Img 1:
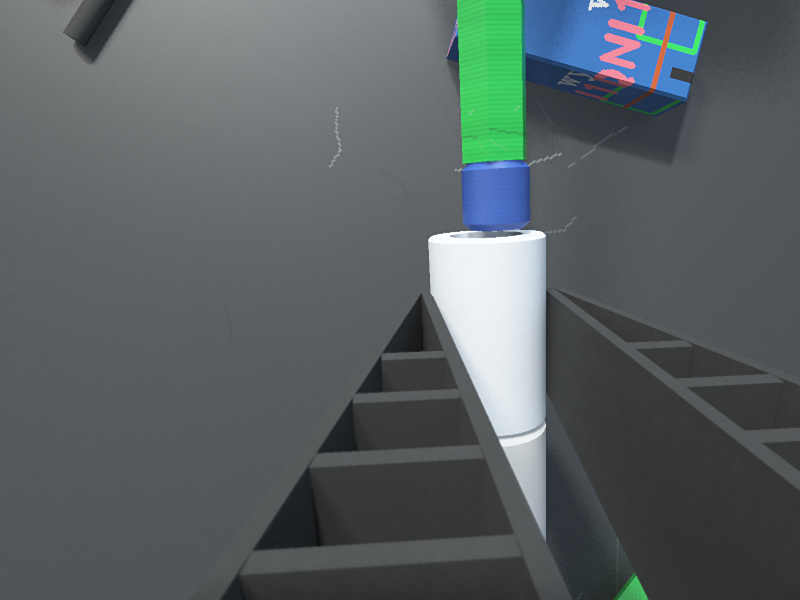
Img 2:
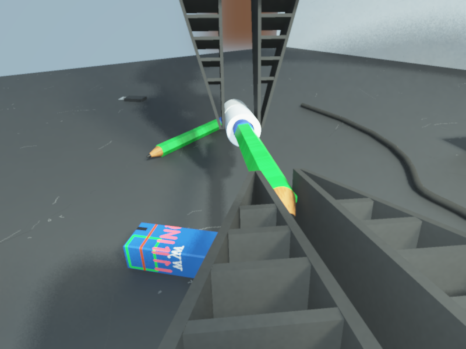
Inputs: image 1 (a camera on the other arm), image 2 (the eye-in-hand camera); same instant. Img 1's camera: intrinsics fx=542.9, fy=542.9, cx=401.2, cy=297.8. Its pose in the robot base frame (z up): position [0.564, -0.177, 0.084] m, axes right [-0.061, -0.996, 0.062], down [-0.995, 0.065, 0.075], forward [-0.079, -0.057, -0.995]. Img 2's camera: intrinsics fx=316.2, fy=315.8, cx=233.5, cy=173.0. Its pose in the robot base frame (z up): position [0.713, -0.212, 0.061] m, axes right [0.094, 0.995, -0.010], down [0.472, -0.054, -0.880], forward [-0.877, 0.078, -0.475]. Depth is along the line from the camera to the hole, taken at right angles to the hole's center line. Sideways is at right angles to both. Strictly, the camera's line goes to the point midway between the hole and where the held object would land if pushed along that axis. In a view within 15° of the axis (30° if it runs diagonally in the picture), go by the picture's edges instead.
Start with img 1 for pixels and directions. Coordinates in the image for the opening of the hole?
(486, 234)

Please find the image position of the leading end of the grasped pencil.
(496, 228)

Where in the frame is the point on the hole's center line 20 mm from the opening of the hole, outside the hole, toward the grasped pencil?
(482, 90)

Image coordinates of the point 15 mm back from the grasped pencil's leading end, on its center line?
(494, 119)

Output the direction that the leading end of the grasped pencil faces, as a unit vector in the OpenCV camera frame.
[0.06, 0.98, 0.20]

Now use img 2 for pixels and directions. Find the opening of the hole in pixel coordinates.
(243, 131)

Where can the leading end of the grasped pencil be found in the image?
(241, 127)

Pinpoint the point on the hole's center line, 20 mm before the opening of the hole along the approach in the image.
(249, 141)

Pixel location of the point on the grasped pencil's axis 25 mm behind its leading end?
(249, 141)

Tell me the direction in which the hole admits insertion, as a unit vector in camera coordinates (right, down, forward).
[-0.09, -0.36, 0.93]

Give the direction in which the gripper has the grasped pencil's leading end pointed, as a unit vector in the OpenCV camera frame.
[-0.10, -0.36, 0.93]

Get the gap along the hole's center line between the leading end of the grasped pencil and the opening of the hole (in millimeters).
0.9

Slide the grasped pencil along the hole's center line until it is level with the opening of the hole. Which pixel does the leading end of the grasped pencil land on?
(241, 127)

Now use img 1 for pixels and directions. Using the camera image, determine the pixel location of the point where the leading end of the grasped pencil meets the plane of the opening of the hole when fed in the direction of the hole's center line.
(496, 235)

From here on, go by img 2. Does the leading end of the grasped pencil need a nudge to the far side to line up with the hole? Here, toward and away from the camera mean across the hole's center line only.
Yes

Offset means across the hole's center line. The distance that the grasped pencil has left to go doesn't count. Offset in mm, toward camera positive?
2.2 mm

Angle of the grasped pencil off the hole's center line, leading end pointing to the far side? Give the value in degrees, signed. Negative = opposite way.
0

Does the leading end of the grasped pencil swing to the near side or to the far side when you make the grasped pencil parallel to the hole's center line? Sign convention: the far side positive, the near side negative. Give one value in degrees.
0

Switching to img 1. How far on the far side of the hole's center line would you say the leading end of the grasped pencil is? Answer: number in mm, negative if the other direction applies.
-1.6

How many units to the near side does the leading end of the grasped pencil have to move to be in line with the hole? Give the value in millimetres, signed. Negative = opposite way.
-1.6
